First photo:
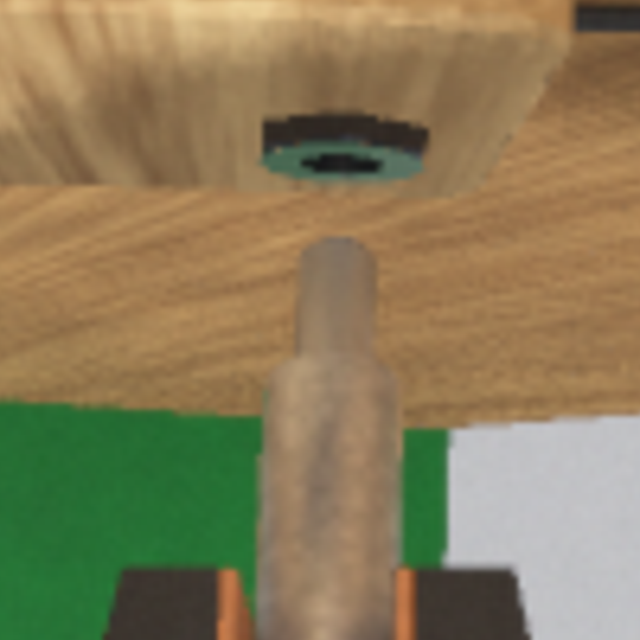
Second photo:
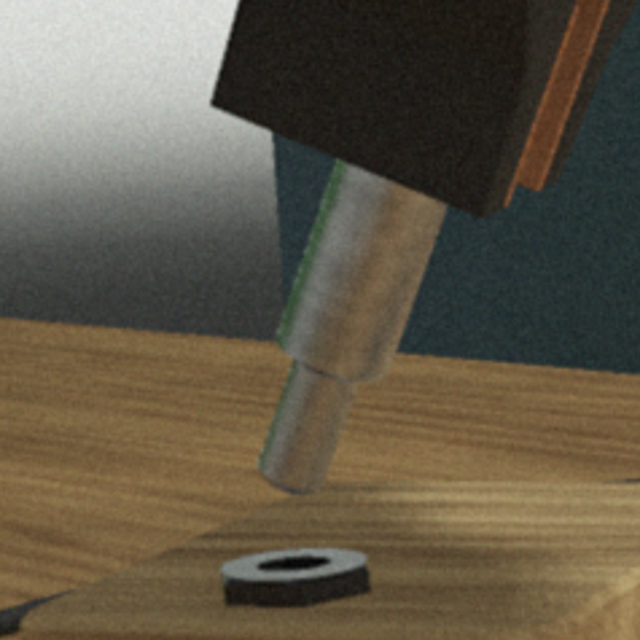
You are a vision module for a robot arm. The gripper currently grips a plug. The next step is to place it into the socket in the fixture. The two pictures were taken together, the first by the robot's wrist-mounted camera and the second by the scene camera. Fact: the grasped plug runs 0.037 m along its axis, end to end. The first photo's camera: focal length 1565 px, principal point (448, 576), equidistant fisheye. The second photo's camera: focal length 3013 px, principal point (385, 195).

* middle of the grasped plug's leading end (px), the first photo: (337, 252)
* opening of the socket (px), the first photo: (341, 164)
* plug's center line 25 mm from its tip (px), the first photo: (328, 583)
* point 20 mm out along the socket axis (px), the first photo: (331, 447)
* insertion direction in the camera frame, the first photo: [0.03, -1.00, -0.02]
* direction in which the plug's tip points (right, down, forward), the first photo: [-0.01, -0.92, 0.40]
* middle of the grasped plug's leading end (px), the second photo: (286, 484)
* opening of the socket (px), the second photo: (293, 564)
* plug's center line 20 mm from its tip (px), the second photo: (368, 250)
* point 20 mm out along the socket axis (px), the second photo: (274, 311)
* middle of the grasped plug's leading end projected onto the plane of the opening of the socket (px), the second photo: (292, 564)
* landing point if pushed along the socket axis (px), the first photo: (341, 164)
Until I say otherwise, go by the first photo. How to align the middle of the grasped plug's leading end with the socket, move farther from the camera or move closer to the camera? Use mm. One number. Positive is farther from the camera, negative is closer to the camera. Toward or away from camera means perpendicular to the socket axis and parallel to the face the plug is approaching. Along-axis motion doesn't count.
0
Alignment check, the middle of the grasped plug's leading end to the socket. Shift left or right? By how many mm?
0 mm
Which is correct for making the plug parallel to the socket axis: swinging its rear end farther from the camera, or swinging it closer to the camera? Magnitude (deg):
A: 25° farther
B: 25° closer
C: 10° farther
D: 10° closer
A
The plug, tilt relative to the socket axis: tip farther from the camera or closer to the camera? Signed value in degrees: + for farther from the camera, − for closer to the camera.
25
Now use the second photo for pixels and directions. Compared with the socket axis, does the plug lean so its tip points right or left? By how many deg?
left, 22°
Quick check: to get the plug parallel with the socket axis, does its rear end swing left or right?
left
